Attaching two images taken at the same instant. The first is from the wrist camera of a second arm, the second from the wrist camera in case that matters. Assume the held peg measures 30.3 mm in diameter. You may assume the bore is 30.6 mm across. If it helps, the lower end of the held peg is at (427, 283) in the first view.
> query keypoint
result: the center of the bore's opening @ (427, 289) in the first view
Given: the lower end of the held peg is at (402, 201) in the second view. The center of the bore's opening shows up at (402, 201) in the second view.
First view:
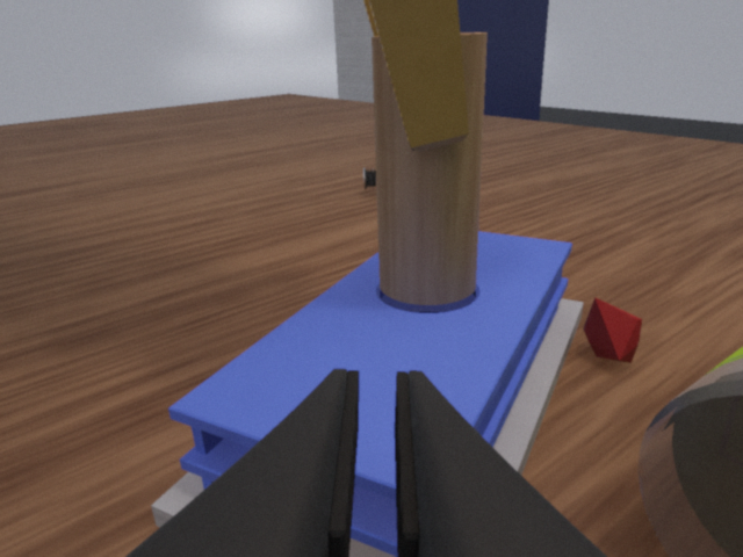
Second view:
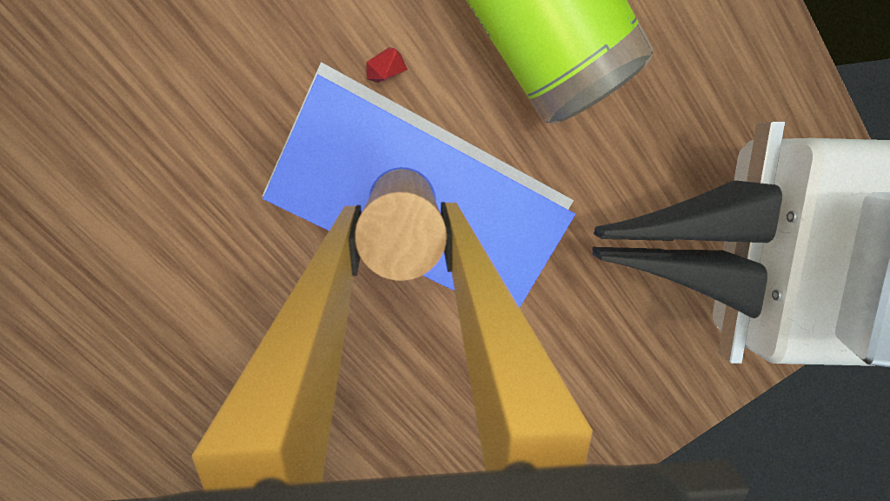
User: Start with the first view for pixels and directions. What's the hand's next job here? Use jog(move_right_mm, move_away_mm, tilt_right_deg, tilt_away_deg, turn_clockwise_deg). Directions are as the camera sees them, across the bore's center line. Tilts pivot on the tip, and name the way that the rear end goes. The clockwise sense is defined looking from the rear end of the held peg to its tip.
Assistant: jog(0.0, 0.1, 0, 0, 0)
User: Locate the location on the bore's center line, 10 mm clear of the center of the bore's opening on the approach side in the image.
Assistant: (427, 260)
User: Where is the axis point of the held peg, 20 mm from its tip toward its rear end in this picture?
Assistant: (427, 223)
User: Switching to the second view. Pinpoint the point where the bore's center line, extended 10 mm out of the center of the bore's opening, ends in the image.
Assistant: (402, 204)
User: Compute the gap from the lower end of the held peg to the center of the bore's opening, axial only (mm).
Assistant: 2.1
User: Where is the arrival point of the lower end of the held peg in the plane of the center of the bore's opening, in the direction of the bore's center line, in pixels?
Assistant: (402, 201)
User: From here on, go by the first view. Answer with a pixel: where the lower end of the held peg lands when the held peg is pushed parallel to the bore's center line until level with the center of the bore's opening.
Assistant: (427, 289)
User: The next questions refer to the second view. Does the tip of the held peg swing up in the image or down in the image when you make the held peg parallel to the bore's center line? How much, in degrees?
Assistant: 0°
